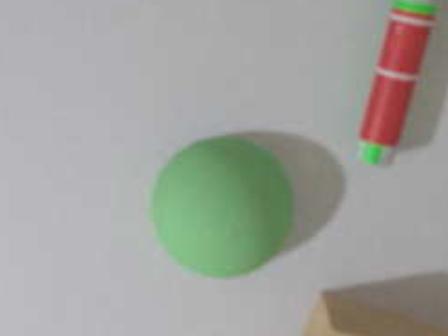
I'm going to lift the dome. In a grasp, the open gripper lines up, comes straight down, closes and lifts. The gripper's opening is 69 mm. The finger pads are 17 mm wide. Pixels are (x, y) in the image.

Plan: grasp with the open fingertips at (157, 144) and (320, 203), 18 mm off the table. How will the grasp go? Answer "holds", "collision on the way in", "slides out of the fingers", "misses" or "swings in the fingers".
slides out of the fingers
